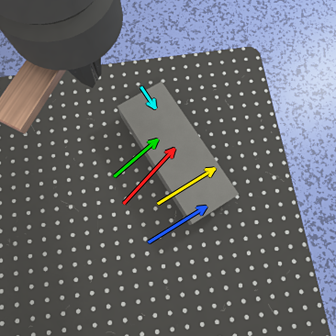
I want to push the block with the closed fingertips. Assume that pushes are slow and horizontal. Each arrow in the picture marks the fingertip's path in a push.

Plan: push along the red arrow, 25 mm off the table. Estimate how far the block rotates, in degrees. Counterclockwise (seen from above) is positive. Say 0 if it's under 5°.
0
